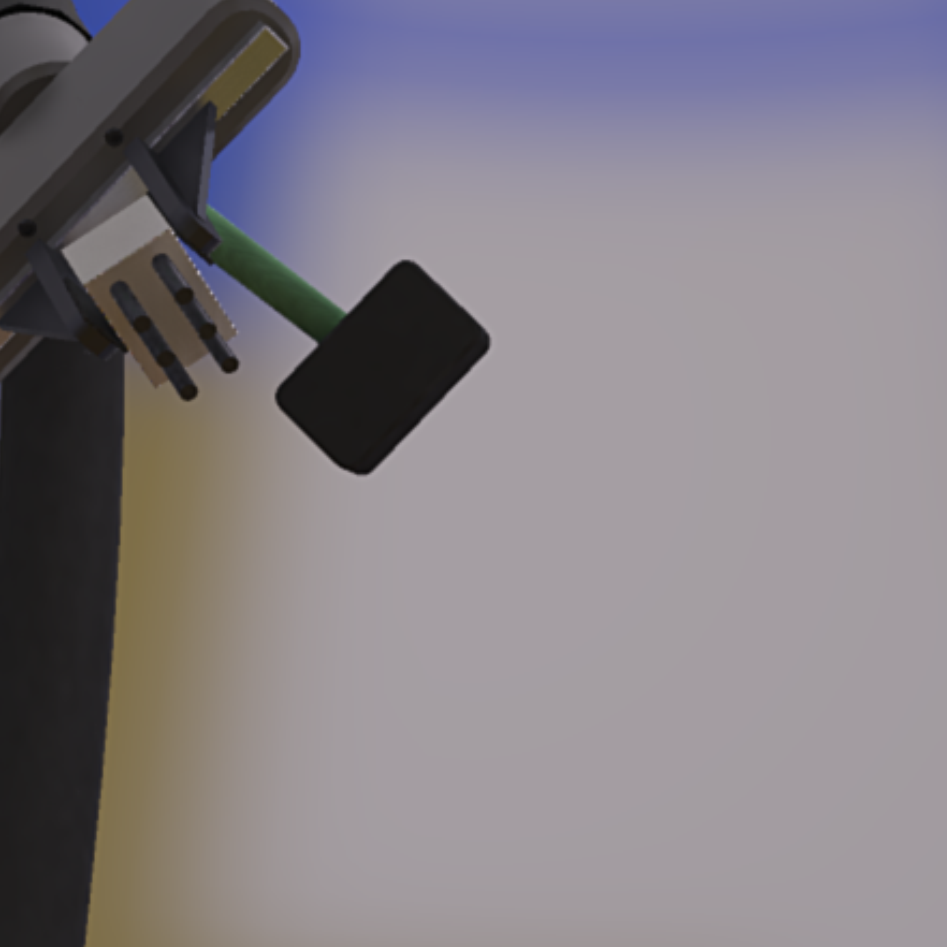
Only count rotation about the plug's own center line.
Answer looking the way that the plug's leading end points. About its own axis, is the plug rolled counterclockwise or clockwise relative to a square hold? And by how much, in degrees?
Counterclockwise, 15°
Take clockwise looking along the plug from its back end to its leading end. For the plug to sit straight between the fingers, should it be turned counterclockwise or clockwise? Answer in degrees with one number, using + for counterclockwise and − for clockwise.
-15
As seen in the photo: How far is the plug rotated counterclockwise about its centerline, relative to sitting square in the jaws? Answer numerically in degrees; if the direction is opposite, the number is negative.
-15
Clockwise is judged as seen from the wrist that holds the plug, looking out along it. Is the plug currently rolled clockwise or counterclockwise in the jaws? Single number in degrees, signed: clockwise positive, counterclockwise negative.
-15
